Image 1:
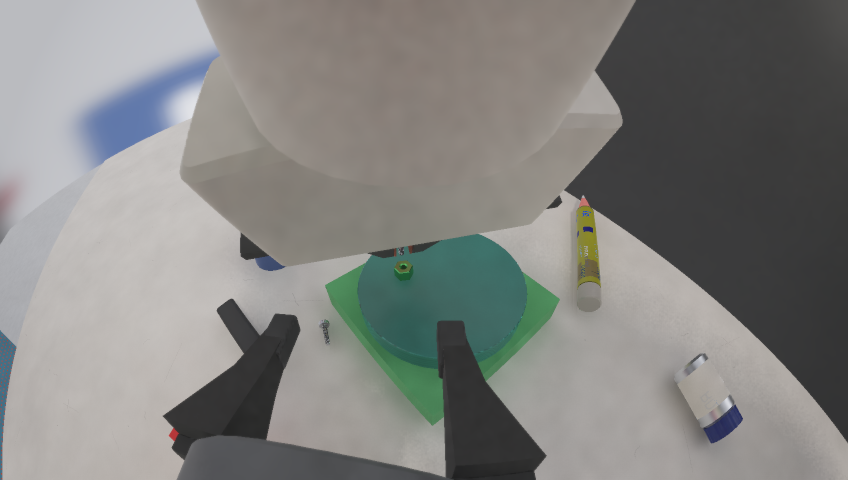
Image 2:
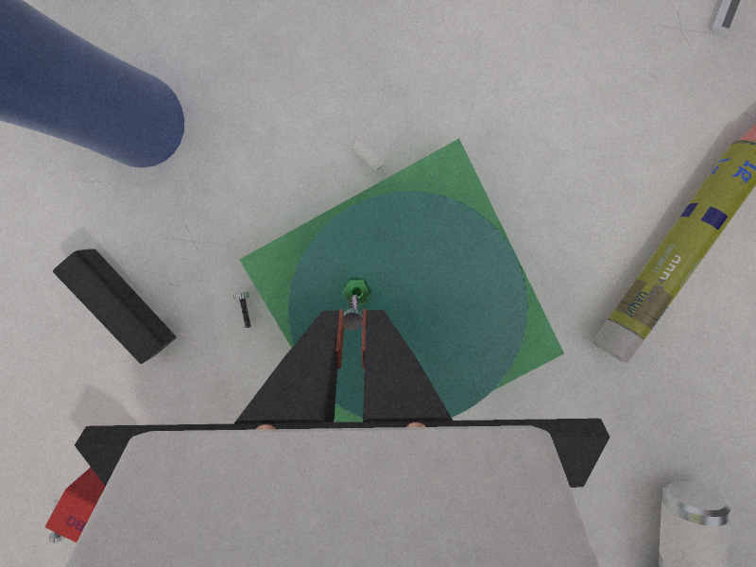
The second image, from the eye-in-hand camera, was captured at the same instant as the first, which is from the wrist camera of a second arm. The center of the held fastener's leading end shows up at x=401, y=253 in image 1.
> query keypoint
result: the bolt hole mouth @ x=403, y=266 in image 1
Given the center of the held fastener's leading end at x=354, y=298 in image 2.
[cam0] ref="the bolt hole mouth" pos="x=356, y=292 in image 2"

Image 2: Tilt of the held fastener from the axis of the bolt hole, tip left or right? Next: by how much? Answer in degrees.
Right, 1.3°

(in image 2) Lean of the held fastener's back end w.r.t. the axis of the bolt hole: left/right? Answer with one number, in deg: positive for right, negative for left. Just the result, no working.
-1.3

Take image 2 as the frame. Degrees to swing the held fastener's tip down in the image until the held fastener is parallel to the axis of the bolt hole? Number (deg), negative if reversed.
+16.8

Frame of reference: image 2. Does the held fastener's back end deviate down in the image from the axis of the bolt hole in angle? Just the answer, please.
Yes

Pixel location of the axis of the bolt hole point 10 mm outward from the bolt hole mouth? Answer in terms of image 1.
x=402, y=254

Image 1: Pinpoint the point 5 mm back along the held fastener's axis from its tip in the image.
x=401, y=248

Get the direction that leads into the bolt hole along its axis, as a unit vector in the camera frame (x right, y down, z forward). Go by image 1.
[0.01, 0.74, 0.67]

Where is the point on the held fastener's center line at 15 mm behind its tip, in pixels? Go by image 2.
x=352, y=318

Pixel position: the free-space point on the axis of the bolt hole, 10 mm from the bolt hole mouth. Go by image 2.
x=356, y=296

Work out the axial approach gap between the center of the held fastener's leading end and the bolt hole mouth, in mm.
11.1 mm

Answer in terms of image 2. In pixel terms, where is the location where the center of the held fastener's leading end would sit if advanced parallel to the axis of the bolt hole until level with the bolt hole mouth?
x=355, y=293

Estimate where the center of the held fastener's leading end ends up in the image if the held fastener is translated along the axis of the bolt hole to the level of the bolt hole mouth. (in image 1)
x=402, y=267

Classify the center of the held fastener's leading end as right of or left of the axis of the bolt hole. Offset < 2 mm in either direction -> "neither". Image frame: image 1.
neither

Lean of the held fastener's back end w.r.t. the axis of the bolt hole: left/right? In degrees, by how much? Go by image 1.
Right, 0.3°
